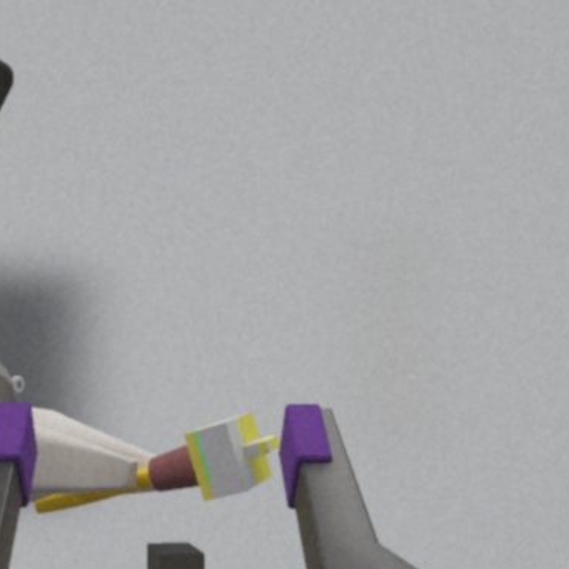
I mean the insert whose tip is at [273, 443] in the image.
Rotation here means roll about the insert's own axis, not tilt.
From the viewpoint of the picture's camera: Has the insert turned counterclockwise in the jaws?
yes
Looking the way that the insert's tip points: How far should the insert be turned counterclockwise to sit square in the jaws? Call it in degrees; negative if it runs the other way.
14
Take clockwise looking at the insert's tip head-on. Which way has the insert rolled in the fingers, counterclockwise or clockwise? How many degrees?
counterclockwise, 14 degrees
